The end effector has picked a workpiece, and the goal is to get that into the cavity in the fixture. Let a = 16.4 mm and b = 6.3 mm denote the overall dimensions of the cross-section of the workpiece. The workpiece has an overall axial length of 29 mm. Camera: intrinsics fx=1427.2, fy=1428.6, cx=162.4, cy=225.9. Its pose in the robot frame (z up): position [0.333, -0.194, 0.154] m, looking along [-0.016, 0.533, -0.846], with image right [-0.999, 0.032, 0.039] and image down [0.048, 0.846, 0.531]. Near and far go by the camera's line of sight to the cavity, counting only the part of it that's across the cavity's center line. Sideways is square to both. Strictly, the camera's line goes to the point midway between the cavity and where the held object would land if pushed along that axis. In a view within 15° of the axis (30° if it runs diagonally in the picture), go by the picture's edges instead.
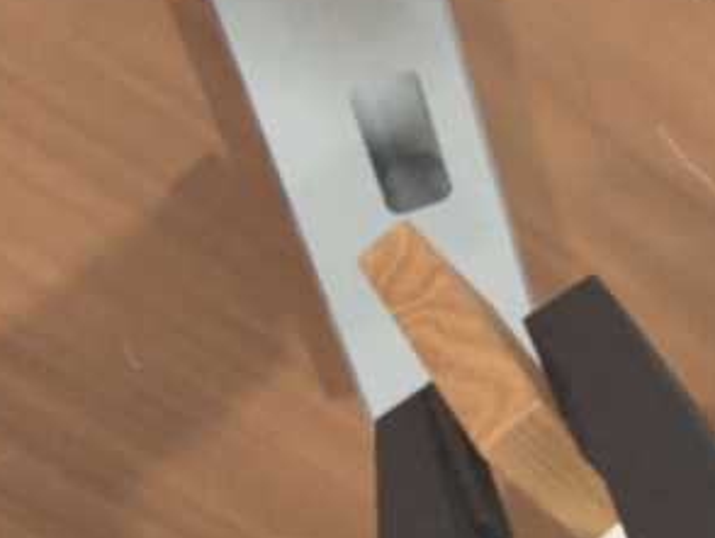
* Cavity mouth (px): (402,144)
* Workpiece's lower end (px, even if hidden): (426,285)
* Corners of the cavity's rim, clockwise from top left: (345,90), (415,65), (455,197), (389,219)
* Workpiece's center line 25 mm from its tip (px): (541,445)
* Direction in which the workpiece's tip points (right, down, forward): [-0.21, -0.48, 0.85]
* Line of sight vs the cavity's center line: 31 deg
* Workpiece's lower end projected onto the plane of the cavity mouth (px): (374,135)
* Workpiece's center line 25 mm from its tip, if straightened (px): (487,461)

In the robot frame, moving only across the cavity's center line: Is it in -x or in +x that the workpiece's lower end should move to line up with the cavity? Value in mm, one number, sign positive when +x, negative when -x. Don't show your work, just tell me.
-3.2

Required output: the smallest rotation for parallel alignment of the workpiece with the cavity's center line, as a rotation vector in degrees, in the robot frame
[-2, 10, 0]

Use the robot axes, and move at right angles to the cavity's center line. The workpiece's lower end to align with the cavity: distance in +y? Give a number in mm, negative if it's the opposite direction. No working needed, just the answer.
1.4

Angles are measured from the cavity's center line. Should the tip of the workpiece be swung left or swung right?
It should be swung right.

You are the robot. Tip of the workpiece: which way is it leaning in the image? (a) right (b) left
b

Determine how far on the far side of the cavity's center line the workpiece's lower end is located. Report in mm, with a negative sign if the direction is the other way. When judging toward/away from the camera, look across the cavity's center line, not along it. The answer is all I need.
-2.4

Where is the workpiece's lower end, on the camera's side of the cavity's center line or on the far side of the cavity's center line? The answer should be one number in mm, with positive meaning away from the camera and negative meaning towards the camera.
-2.4

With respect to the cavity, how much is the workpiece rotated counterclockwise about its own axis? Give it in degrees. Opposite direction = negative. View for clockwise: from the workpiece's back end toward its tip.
21

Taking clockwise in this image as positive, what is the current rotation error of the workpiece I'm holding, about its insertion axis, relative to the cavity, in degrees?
-21°

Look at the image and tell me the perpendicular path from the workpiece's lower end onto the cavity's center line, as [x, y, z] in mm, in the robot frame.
[-3.2, 1.4, 0.0]

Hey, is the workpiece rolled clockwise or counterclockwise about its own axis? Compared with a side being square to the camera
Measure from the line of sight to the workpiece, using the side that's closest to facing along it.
Counterclockwise
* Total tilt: 10 deg
